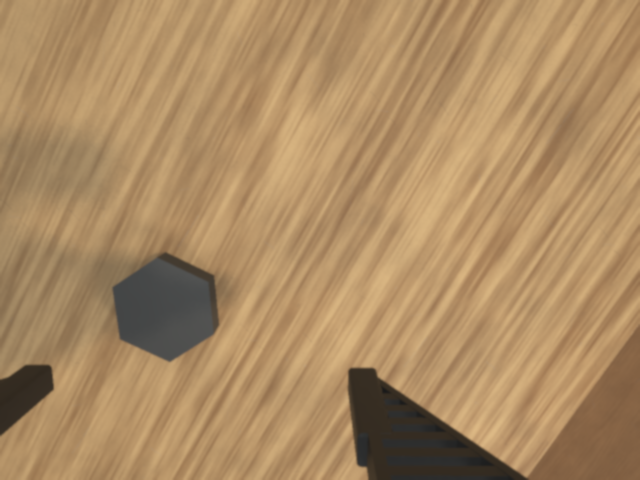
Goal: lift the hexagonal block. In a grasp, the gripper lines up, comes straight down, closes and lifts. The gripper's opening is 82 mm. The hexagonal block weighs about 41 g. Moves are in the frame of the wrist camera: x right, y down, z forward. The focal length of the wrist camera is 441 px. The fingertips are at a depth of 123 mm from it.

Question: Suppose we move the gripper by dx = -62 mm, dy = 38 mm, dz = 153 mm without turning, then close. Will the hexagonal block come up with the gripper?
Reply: No

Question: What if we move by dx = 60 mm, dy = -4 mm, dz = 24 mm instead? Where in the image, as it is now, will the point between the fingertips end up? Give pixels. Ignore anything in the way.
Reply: [398, 343]

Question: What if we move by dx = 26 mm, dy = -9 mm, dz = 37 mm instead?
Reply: [298, 320]

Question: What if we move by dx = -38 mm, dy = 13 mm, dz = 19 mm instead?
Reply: [98, 399]
